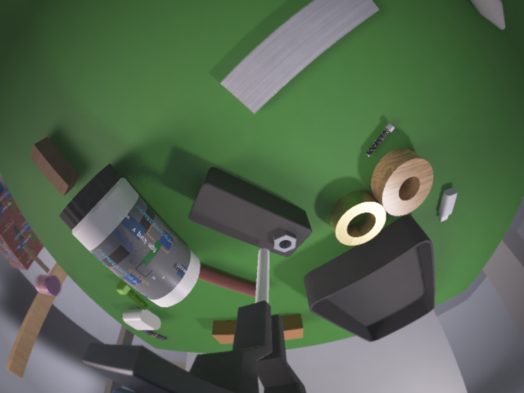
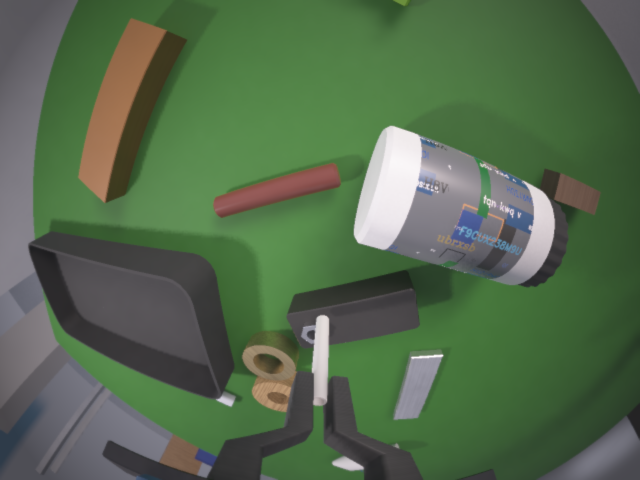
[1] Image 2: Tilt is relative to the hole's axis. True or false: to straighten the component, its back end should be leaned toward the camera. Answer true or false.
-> false
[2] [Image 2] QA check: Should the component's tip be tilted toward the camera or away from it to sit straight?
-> The tip should be tilted 3° toward the camera.
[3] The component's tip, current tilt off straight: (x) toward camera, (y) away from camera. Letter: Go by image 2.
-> y
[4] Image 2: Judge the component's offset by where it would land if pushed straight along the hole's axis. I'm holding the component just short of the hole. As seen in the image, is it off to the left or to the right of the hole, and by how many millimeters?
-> To the right, 3 mm
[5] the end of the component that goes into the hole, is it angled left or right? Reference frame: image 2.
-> left
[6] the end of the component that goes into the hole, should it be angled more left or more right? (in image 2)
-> right
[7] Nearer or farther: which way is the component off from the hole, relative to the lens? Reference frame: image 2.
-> Nearer
